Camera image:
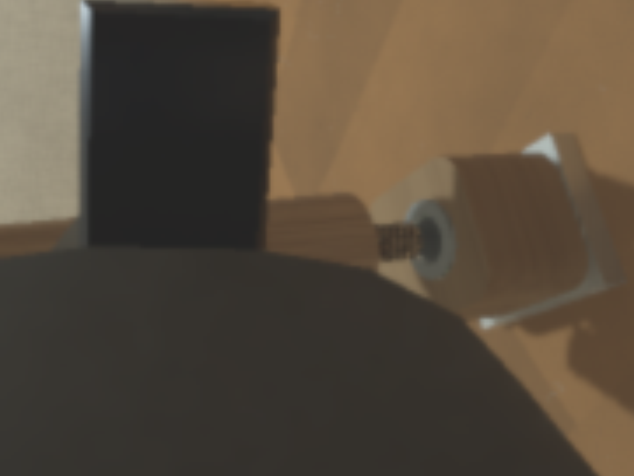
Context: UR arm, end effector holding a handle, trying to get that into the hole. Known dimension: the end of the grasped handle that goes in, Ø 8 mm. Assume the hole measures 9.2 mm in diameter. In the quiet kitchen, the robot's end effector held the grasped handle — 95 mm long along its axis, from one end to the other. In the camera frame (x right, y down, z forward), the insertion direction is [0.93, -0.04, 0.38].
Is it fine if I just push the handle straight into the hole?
Yes. It's lined up and straight, so push it straight in.
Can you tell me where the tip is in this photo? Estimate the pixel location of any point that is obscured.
(411, 240)
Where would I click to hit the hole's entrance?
(426, 239)
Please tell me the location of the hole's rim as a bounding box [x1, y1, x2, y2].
[413, 217, 440, 261]
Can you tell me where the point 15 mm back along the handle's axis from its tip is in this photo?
(348, 246)
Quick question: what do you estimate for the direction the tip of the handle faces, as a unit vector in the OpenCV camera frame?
[0.93, -0.04, 0.38]
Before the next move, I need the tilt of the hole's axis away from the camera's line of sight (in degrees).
54.6
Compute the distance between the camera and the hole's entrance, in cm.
17.5 cm
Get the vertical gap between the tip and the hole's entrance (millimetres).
3.7
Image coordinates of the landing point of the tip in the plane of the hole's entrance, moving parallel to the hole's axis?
(426, 238)
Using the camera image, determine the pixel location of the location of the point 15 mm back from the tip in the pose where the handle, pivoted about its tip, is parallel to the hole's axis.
(348, 246)
